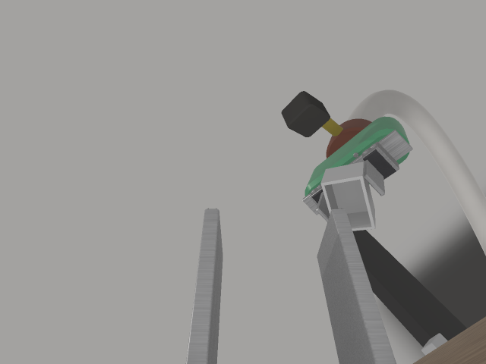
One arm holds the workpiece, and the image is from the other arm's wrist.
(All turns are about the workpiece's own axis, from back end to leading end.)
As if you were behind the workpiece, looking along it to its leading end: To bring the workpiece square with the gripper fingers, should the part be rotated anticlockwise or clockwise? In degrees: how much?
Clockwise, 28°
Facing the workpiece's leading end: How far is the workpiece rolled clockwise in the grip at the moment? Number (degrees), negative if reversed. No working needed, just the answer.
28
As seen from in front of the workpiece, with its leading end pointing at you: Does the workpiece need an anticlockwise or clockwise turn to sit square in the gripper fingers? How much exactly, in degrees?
Anticlockwise, 28°
